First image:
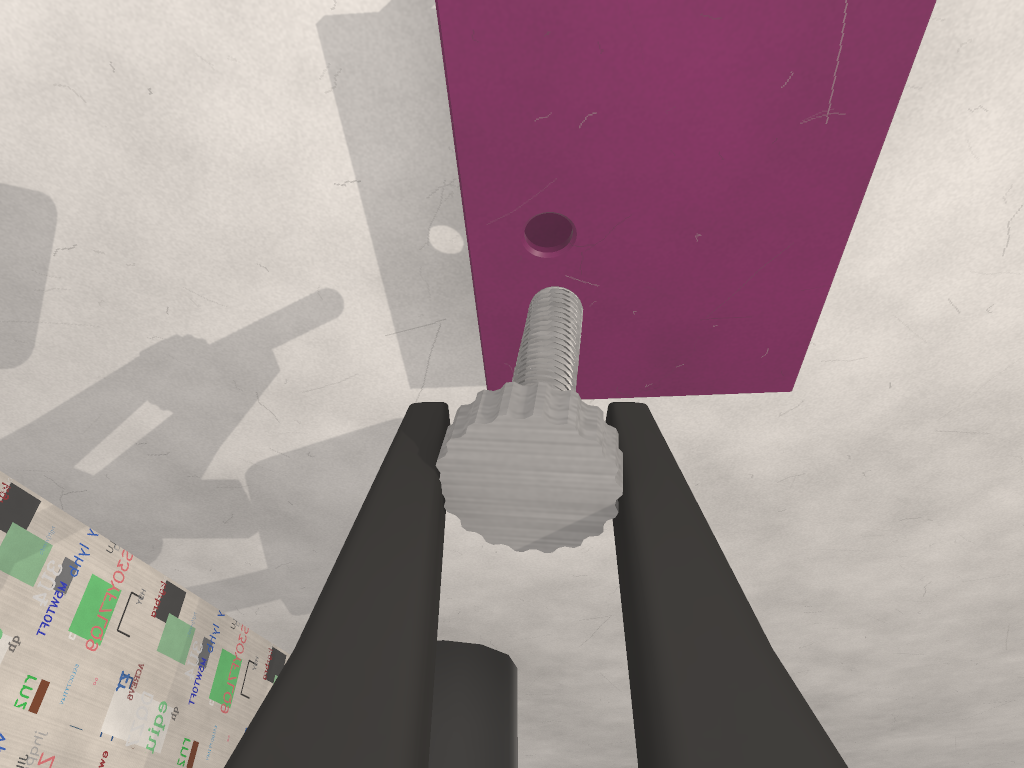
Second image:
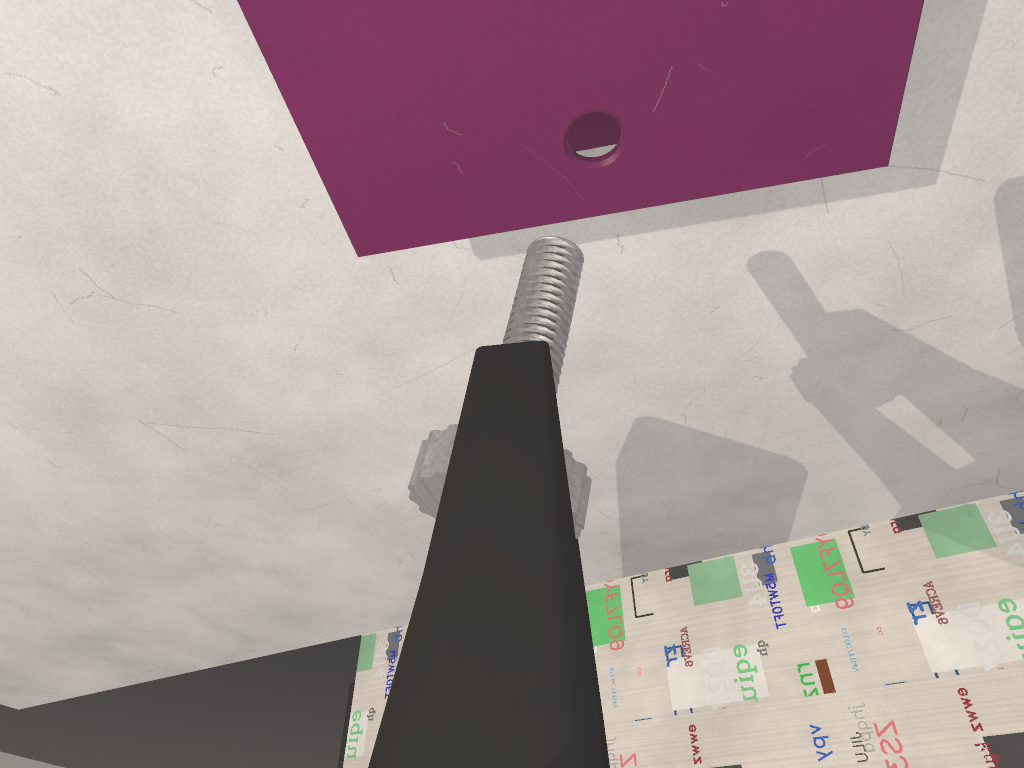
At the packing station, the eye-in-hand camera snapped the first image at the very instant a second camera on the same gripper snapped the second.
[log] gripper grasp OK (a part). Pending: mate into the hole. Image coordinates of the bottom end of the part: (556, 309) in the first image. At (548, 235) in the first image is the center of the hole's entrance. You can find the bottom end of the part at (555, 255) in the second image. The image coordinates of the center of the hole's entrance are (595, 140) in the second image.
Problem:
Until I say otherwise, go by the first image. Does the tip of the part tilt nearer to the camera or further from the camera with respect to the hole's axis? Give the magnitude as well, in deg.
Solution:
further, 14°
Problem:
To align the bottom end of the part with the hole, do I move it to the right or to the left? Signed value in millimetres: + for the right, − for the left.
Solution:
-0.5
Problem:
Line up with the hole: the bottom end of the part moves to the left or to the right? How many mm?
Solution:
left, 0.5 mm
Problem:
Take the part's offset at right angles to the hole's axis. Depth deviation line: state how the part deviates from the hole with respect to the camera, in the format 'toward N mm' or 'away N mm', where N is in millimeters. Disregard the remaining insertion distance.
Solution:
toward 7.4 mm
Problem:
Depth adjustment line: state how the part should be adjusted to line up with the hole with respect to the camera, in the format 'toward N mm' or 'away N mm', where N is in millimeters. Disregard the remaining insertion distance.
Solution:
away 7.4 mm
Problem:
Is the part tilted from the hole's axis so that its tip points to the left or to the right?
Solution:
right
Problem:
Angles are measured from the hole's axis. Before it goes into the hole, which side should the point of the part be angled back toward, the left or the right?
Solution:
It should be angled back toward the left.
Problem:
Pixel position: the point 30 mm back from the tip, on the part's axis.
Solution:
(534, 443)
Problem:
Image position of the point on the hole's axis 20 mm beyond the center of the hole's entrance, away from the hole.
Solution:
(553, 312)
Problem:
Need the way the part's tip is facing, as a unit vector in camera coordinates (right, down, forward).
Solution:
[0.13, -0.58, 0.81]
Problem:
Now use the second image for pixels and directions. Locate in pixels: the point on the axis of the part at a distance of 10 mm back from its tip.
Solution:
(541, 313)
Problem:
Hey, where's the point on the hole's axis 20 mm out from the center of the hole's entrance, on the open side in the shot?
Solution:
(606, 215)
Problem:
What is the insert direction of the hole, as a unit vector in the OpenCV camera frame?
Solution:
[0.00, -0.75, 0.66]
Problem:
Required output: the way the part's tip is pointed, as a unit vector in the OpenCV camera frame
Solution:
[0.21, -0.83, 0.51]
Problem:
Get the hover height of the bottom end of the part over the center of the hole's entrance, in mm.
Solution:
27.2 mm
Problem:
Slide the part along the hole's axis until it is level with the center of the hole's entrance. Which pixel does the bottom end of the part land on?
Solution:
(548, 147)
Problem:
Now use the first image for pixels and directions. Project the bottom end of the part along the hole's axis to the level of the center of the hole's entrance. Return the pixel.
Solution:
(549, 200)
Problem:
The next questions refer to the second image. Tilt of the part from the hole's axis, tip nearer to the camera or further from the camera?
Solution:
nearer
